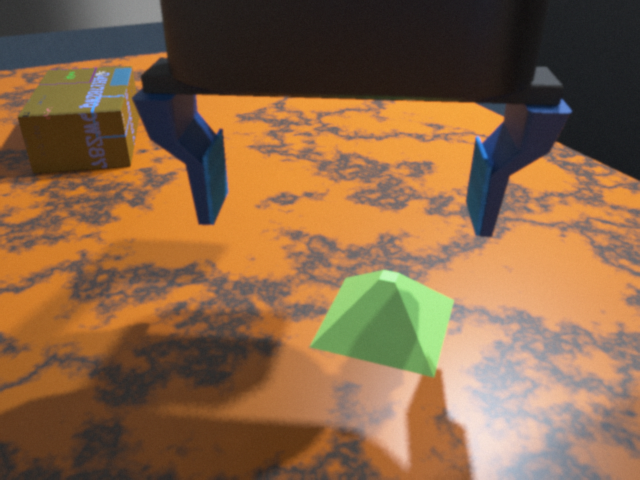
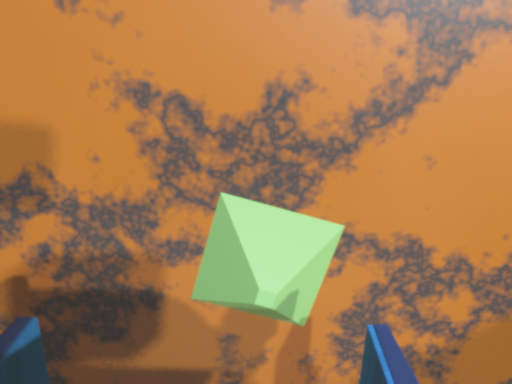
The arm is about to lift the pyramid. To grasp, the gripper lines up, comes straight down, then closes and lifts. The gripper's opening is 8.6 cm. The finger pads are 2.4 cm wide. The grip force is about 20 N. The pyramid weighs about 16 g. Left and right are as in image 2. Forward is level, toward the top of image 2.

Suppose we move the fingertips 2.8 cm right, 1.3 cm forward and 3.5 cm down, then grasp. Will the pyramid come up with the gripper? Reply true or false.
false
